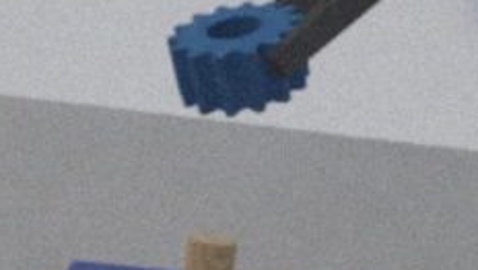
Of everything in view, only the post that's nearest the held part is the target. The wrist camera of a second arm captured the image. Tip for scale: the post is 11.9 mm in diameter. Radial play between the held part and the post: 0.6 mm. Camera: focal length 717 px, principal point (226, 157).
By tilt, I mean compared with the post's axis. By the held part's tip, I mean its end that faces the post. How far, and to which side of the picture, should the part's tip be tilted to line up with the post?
15° to the left
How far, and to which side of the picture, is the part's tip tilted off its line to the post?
15° to the right
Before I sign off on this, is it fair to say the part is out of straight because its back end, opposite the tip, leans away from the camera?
No
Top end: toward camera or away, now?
toward
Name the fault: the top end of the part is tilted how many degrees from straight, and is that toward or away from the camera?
27 degrees toward the camera
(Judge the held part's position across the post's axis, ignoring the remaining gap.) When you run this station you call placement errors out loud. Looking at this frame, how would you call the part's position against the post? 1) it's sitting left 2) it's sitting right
2
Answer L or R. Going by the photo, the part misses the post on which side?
R
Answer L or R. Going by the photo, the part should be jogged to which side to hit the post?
L
